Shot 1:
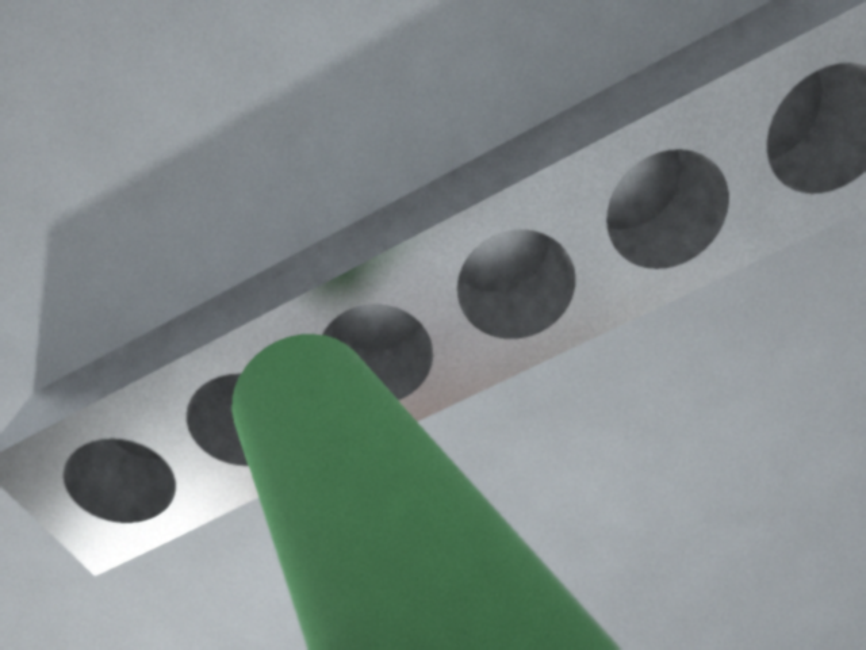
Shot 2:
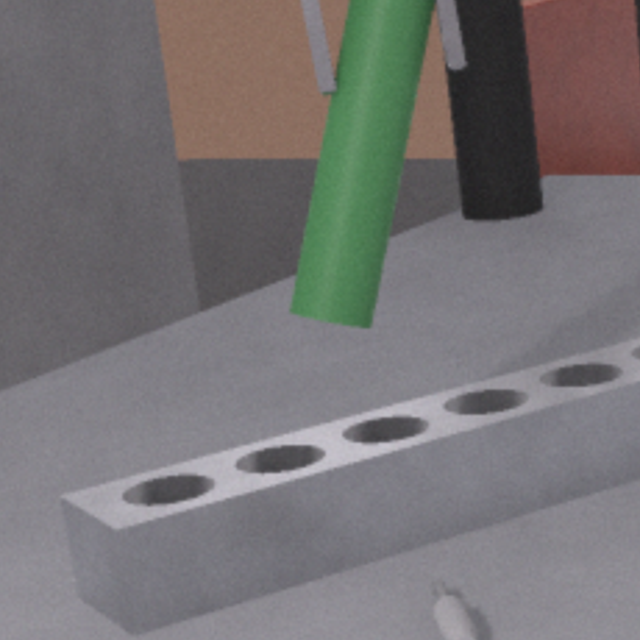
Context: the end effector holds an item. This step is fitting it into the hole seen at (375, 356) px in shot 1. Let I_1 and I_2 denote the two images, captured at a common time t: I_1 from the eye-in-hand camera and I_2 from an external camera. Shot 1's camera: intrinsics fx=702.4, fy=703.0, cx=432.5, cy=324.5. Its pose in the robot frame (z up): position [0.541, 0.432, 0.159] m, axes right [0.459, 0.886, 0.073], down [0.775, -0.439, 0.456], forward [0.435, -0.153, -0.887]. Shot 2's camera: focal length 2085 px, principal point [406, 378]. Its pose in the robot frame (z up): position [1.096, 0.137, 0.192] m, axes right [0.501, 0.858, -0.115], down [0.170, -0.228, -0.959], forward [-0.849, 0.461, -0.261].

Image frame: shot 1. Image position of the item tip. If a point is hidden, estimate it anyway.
[304, 400]
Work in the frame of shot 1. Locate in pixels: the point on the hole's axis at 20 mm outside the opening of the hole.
[375, 409]
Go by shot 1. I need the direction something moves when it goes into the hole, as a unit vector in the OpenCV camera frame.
[-0.07, -0.46, 0.89]
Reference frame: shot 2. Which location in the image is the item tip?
[330, 319]
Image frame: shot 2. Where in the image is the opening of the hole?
[385, 429]
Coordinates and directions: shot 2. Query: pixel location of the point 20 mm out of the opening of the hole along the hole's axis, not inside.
[377, 360]
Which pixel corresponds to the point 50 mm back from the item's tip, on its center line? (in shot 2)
[365, 142]
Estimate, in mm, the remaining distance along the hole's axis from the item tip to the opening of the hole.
30.7 mm
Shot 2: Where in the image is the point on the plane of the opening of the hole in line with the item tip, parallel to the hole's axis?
[344, 425]
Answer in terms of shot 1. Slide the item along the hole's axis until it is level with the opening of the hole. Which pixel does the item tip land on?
[317, 317]
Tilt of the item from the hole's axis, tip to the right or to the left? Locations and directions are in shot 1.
Left
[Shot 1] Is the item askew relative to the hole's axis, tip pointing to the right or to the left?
Left
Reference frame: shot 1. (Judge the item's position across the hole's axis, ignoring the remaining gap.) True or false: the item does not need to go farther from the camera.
False
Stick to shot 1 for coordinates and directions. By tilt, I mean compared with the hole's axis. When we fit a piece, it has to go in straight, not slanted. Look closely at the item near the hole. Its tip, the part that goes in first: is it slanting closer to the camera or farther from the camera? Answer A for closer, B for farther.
B
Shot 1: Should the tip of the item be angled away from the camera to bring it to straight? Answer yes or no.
no
